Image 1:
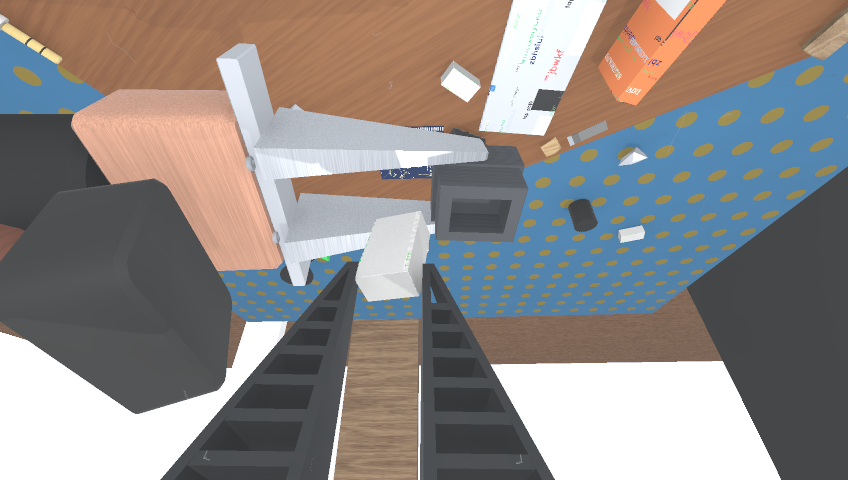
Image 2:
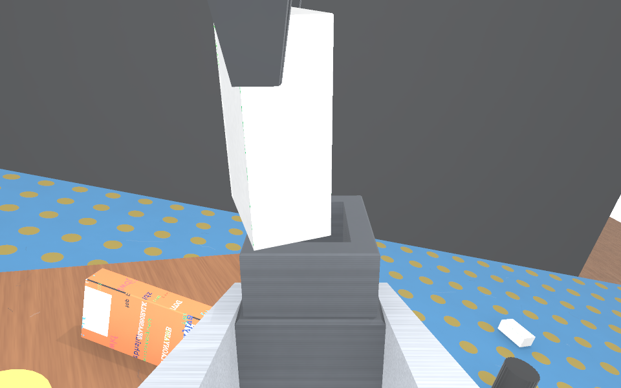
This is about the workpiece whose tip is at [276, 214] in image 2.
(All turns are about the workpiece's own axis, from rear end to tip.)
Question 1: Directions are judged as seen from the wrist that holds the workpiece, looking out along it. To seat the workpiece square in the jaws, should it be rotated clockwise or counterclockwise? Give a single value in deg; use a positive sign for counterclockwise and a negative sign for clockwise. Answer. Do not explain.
-20
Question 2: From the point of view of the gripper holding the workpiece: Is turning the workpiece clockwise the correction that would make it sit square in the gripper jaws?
yes
